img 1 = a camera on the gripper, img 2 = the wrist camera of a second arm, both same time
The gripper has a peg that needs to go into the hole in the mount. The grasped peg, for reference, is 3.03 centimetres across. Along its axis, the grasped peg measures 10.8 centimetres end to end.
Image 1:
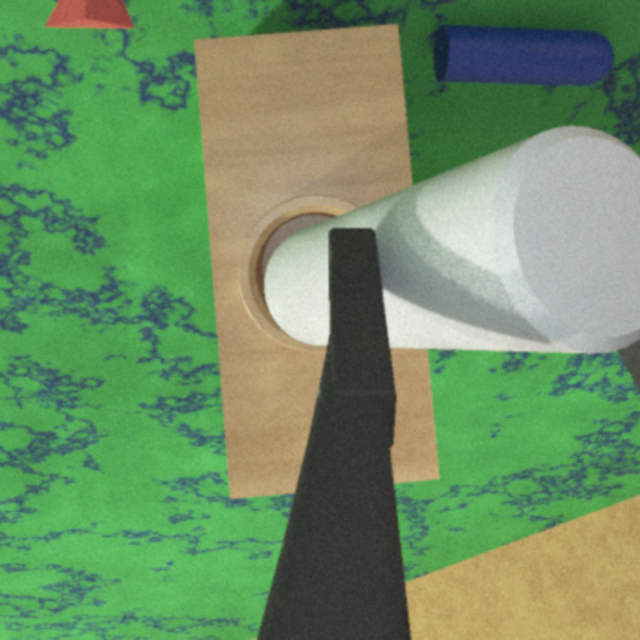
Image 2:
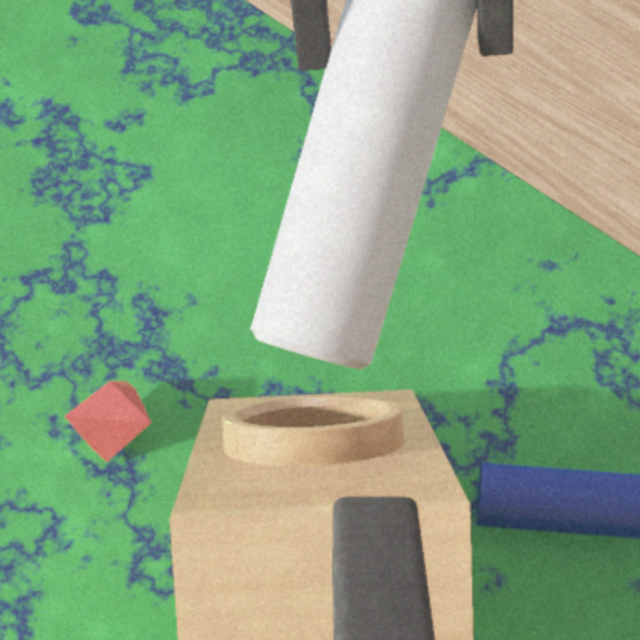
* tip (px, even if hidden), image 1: (318, 286)
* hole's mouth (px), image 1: (316, 272)
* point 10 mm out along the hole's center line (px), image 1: (317, 275)
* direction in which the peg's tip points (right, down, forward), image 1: [-0.34, 0.18, 0.92]
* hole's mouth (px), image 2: (312, 411)
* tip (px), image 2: (309, 354)
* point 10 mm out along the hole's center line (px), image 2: (310, 371)
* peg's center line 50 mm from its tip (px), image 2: (367, 153)
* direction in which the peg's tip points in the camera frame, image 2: [-0.28, 0.96, 0.09]
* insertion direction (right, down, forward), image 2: [0.05, 0.98, 0.21]
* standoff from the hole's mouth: 15 mm
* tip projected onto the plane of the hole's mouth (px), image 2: (311, 413)
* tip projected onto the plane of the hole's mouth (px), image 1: (316, 282)

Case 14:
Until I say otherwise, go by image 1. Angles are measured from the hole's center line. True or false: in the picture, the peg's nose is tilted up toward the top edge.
False

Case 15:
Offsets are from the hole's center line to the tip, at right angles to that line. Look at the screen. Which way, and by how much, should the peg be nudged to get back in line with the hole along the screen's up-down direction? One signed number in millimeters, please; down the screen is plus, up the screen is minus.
-3 mm

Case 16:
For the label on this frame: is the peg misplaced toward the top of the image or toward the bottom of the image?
Bottom

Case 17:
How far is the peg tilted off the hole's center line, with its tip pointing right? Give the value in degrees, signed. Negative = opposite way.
-18

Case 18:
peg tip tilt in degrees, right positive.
-18
